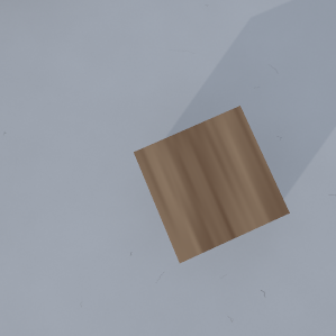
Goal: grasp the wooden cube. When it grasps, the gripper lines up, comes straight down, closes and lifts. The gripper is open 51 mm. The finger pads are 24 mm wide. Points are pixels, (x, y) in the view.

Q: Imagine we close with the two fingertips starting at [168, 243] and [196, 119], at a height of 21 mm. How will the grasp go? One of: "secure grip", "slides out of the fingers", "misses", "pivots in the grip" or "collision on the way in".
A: collision on the way in
